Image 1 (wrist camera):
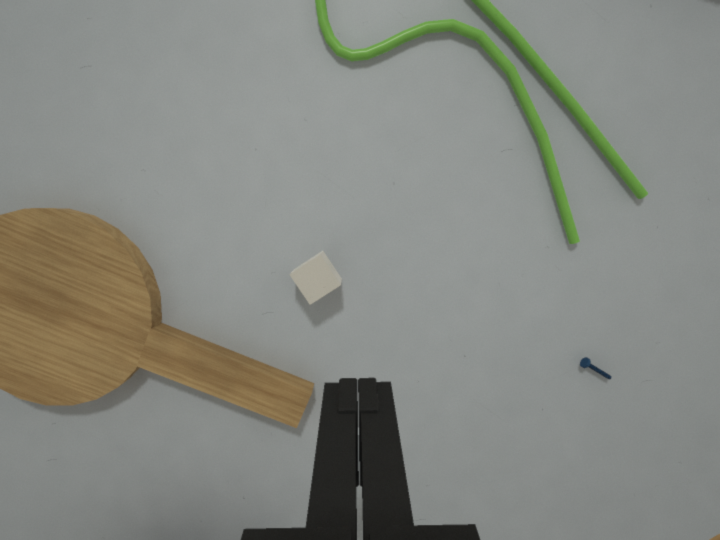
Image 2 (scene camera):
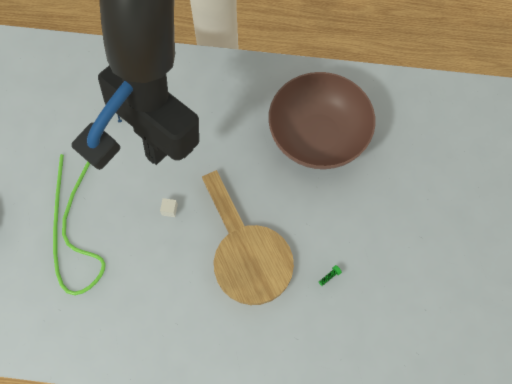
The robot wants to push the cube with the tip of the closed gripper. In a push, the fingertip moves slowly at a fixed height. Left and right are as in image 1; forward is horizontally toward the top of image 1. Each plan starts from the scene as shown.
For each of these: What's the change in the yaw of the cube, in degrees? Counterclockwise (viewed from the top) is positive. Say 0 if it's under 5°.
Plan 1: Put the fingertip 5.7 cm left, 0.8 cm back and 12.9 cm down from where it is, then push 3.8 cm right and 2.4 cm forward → 58
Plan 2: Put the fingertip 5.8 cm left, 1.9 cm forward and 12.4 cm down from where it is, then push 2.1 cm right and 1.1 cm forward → -32
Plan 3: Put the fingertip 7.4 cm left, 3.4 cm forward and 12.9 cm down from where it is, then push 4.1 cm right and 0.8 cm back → 0
